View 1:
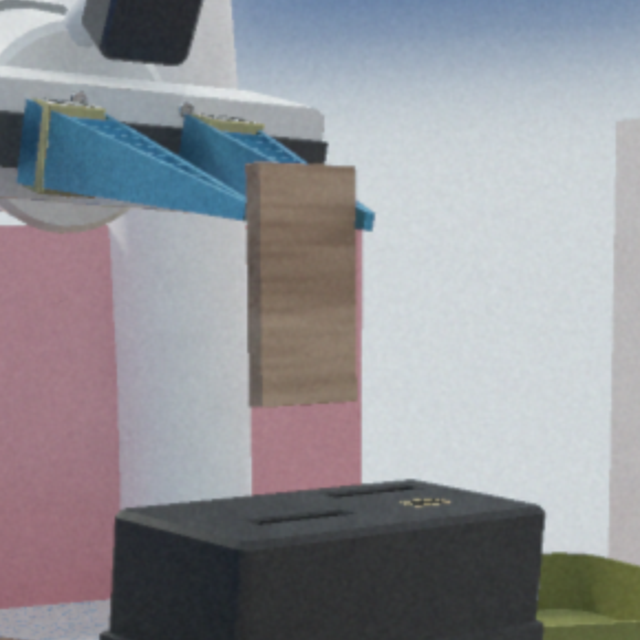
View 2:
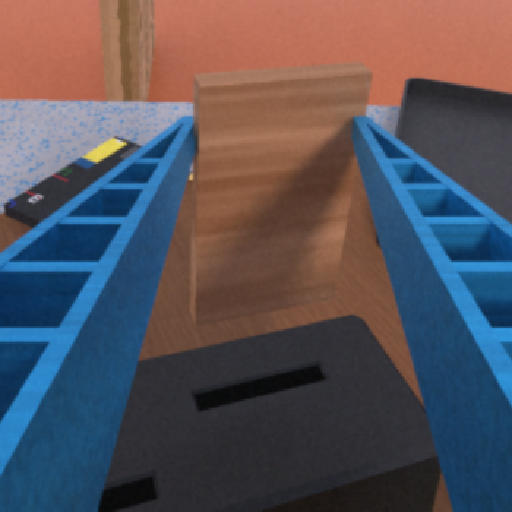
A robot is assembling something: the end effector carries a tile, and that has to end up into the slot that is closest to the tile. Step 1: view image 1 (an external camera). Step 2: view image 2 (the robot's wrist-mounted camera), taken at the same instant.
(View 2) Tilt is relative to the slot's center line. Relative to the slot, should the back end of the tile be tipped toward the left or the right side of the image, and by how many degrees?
Toward the left side, 2.2 degrees

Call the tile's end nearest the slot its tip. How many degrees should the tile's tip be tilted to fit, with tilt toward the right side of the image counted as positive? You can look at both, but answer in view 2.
2.2°

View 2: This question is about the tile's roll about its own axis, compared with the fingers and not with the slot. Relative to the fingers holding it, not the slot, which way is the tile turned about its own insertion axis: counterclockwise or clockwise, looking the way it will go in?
Counterclockwise

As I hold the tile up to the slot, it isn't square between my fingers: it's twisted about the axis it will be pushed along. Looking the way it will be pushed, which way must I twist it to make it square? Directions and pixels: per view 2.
Clockwise

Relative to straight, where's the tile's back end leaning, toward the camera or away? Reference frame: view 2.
It's leaning toward the camera.

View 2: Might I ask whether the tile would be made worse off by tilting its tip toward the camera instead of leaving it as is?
No

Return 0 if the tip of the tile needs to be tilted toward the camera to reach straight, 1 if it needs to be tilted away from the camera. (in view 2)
0

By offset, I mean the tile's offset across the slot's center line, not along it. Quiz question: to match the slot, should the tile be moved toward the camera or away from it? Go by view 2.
Away from it
